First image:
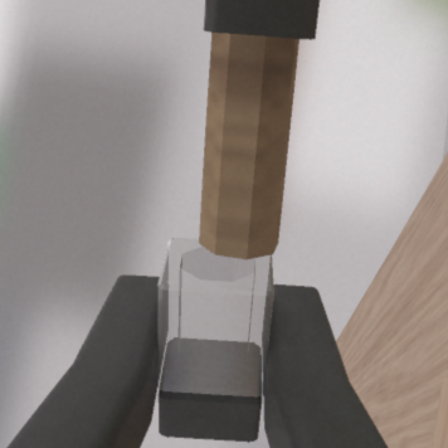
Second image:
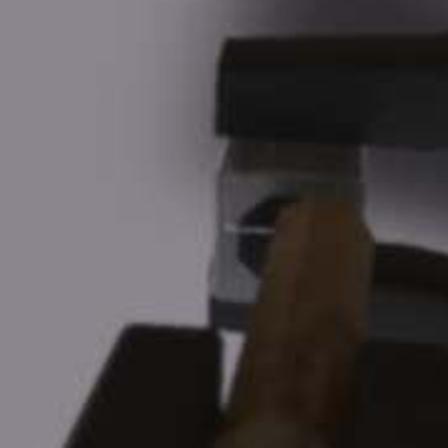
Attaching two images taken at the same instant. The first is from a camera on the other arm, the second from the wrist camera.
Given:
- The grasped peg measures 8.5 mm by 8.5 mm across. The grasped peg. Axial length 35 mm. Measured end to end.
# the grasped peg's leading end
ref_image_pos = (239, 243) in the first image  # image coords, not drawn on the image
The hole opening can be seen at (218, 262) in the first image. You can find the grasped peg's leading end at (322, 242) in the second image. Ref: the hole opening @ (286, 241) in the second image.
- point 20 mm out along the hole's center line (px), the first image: (228, 101)
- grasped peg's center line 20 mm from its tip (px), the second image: (298, 358)
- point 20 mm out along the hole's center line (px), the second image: (274, 354)
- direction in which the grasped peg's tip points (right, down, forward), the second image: [0.08, -0.59, 0.81]
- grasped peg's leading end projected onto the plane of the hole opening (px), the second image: (323, 221)
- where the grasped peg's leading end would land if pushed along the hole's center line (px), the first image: (236, 276)
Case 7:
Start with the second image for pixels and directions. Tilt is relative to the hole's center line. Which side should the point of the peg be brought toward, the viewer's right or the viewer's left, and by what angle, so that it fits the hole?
The viewer's left, 3.6°
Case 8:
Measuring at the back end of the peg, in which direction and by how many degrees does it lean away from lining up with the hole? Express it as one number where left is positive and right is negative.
+3.6°
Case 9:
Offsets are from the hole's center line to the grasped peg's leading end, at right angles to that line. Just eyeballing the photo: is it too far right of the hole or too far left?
It's too far right.
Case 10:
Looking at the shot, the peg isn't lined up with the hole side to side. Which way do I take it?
Left
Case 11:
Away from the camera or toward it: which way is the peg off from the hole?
toward
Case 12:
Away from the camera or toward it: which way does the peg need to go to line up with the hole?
away
